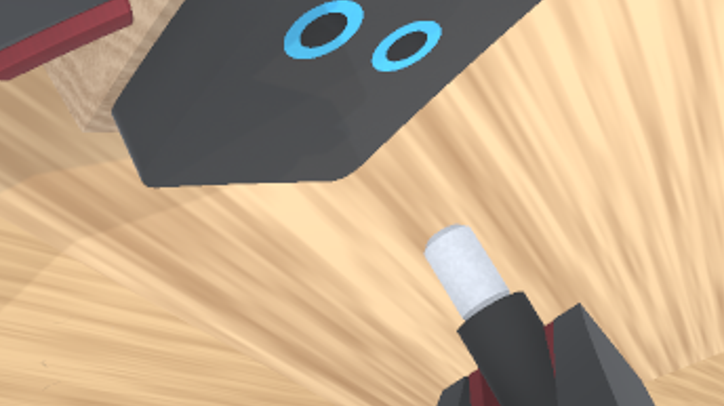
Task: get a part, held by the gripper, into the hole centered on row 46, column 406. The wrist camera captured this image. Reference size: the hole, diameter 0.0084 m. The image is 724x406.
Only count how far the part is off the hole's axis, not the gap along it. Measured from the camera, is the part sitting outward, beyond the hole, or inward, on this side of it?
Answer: Inward
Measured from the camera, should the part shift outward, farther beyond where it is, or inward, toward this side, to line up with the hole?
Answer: Outward
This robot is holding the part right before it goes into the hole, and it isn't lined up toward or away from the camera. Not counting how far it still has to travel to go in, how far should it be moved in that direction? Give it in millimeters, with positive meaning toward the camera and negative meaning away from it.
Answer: -11.7 mm
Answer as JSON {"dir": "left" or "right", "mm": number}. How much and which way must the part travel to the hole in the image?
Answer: {"dir": "right", "mm": 11.0}
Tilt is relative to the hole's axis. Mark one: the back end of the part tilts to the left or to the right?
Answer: right
